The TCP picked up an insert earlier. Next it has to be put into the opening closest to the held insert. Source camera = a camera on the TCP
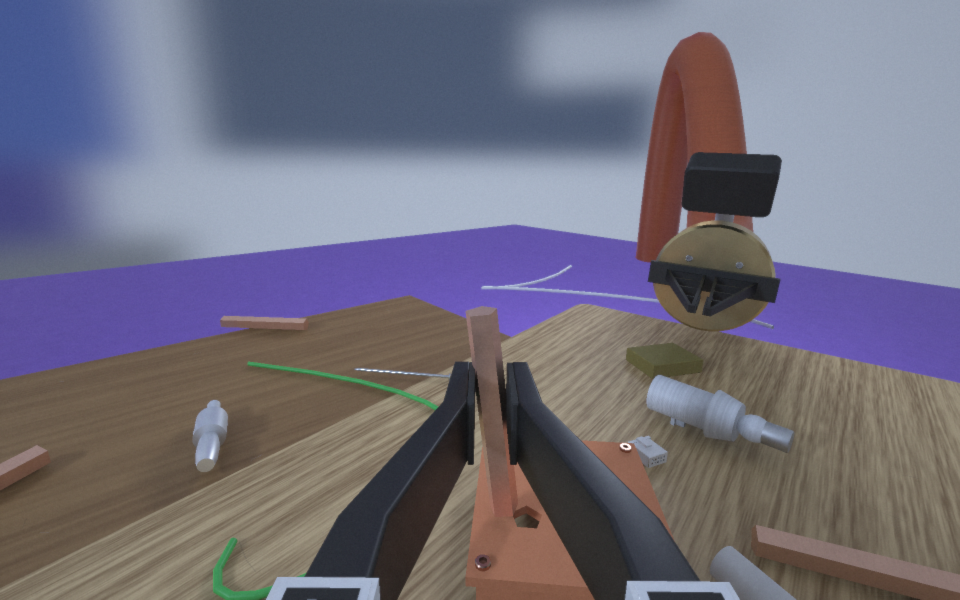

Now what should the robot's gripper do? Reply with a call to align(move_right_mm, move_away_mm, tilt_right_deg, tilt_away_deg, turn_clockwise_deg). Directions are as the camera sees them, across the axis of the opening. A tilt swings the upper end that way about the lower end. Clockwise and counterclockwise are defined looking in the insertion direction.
align(9.1, 0.1, 7, 0, 2)
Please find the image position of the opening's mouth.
(526, 517)
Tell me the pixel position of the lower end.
(504, 507)
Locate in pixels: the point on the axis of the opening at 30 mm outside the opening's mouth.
(529, 451)
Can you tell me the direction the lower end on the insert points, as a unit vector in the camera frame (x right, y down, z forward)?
[0.11, 0.96, 0.24]
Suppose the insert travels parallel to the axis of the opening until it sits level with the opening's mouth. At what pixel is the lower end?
(503, 515)
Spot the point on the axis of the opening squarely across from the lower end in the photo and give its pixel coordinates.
(527, 509)
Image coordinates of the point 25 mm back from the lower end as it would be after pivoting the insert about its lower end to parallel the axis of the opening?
(505, 452)
